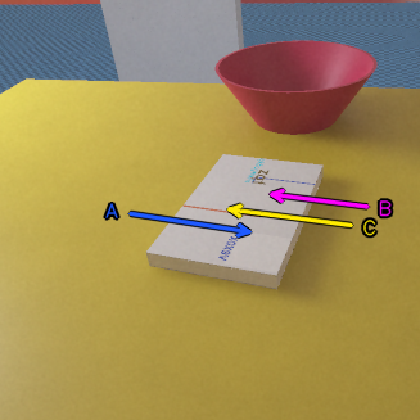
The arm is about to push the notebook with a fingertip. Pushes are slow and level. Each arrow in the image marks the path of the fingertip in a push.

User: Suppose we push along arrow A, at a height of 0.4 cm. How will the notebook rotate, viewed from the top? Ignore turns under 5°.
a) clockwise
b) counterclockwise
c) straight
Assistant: b
